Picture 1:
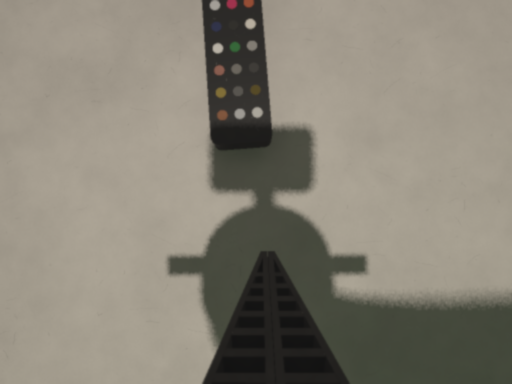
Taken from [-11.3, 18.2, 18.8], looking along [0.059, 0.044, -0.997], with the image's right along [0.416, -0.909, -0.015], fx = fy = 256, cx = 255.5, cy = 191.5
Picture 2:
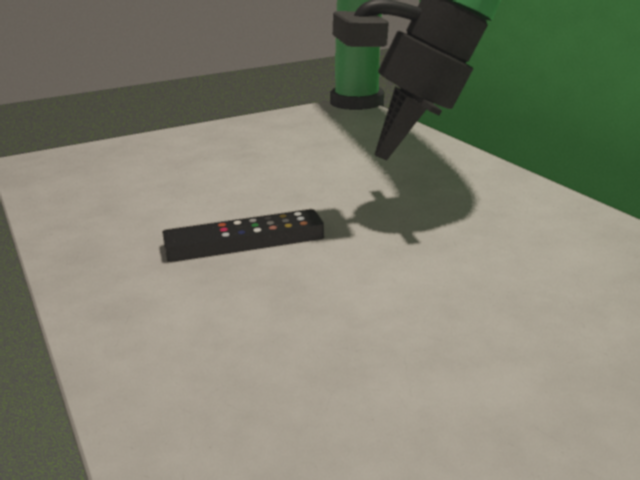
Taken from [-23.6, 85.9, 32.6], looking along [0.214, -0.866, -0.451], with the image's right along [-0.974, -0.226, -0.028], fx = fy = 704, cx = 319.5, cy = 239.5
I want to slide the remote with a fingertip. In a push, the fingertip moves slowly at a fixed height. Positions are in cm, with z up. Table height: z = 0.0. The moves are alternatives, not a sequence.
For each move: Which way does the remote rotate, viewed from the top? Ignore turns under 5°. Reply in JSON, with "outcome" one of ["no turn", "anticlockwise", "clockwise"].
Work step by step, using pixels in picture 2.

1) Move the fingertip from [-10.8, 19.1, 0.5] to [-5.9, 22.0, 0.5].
Center of mass: [244, 234]
Path: [353, 219] to [301, 227]
The line of the push goes through the center of mass.
That leaves almost no lever to turn it.
Answer: {"outcome": "no turn"}

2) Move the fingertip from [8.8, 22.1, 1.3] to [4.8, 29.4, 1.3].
Center of mass: [244, 234]
Path: [169, 212] to [177, 245]
Looking along the push, its line passes 6.8 cm right of the center of mass.
Pushing on the right turns it counterclockwise.
Answer: {"outcome": "anticlockwise"}
